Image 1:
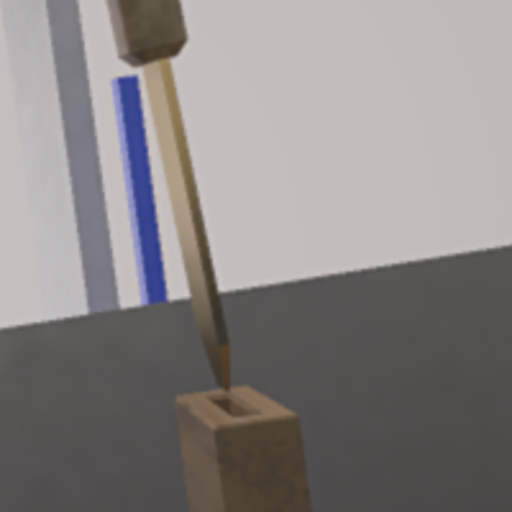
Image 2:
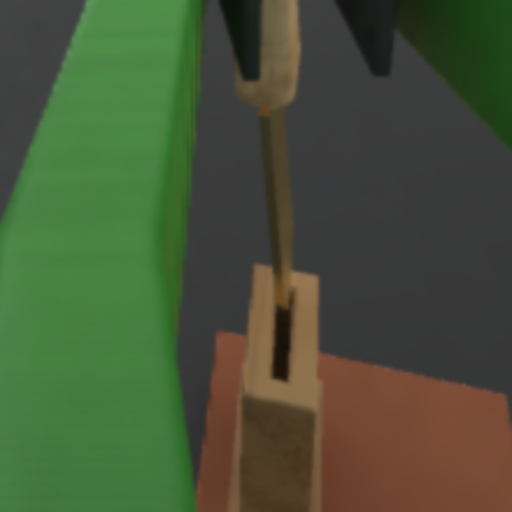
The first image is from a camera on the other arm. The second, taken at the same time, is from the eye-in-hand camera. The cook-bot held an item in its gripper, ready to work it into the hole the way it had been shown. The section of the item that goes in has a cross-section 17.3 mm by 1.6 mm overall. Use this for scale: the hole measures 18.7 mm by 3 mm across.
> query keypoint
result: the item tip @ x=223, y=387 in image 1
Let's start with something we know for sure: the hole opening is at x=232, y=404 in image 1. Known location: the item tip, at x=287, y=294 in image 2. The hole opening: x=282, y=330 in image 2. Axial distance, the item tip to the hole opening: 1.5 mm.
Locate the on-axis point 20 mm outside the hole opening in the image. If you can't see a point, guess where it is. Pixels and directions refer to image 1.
x=214, y=269

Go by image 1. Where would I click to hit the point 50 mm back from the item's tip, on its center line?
x=155, y=62

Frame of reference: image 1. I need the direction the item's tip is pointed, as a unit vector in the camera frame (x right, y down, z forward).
[0.22, 0.97, 0.10]

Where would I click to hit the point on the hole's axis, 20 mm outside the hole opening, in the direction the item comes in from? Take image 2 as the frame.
x=286, y=247

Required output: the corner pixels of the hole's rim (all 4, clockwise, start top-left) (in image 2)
x=276, y=285, x=293, y=289, x=288, y=380, x=270, y=375

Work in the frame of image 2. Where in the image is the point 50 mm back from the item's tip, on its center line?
x=269, y=79

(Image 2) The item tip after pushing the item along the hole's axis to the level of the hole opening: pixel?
x=286, y=300

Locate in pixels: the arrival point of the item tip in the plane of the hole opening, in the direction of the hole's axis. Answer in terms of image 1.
x=224, y=397

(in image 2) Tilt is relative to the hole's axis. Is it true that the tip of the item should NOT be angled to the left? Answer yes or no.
no

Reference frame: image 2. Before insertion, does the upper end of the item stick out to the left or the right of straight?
left

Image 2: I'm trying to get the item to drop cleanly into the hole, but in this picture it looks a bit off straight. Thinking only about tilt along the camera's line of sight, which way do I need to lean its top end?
Away from the camera

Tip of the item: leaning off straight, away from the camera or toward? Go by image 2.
Away

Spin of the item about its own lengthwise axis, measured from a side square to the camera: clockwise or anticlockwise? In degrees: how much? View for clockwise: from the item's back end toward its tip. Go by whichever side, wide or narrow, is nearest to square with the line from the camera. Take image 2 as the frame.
clockwise, 9°

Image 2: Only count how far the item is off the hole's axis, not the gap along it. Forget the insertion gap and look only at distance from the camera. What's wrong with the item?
Too far from the camera.

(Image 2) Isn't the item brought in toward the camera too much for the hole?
No

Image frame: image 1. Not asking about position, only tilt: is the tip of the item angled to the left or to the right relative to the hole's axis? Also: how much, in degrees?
right, 4°

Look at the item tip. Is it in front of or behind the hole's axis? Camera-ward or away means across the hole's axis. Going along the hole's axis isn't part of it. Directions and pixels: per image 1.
behind

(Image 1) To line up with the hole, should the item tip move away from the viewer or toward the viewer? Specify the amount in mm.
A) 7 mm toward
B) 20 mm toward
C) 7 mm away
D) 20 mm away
A
